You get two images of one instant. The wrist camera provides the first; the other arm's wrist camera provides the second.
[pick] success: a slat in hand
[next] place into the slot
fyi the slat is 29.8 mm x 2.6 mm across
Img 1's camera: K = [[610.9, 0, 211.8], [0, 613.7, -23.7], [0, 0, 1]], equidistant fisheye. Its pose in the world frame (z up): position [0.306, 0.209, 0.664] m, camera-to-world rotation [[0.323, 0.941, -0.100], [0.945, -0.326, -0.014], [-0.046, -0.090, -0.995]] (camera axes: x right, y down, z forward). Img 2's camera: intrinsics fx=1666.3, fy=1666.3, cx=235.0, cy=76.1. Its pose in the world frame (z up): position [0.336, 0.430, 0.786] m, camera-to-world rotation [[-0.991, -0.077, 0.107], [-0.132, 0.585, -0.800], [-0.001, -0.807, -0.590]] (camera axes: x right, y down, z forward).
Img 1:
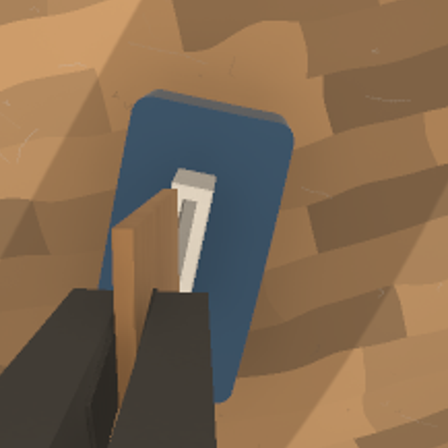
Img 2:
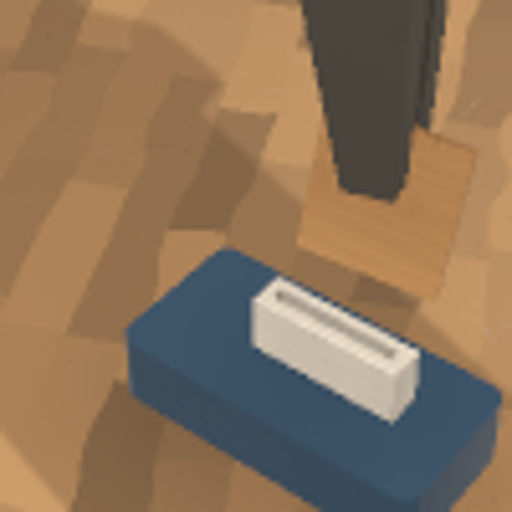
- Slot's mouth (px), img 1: [176, 265]
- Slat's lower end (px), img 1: [171, 269]
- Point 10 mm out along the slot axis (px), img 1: [170, 283]
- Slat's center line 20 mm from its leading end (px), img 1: [151, 302]
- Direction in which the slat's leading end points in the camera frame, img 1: [0.09, 0.21, 0.97]
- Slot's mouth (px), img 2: [334, 323]
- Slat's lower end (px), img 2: [366, 270]
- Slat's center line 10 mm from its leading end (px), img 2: [375, 233]
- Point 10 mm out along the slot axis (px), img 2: [336, 288]
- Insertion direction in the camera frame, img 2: [0.00, 0.81, 0.59]
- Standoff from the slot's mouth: 18.7 mm
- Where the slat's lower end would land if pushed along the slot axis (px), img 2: [362, 338]
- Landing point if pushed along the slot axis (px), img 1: [181, 236]
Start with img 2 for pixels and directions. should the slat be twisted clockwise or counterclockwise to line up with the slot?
clockwise
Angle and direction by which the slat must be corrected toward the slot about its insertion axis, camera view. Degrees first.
13° clockwise
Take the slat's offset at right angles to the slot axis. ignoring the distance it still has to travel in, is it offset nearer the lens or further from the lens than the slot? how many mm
nearer the lens, 3.6 mm
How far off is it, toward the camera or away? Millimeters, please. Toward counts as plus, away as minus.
+3.6 mm
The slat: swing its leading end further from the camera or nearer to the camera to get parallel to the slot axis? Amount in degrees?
0°
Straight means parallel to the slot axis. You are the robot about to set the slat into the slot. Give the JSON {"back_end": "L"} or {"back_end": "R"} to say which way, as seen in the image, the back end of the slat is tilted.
{"back_end": "R"}
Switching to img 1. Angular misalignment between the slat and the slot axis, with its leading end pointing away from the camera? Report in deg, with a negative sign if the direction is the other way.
+6
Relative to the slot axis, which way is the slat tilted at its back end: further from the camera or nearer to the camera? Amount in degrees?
6° nearer
